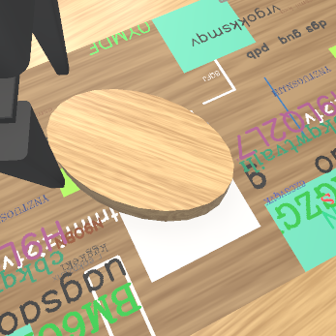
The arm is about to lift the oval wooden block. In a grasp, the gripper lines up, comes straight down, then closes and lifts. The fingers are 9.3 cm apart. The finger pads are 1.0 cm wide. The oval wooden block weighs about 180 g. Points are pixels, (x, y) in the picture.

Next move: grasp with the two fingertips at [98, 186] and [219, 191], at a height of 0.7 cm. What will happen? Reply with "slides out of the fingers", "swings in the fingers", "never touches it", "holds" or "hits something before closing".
hits something before closing
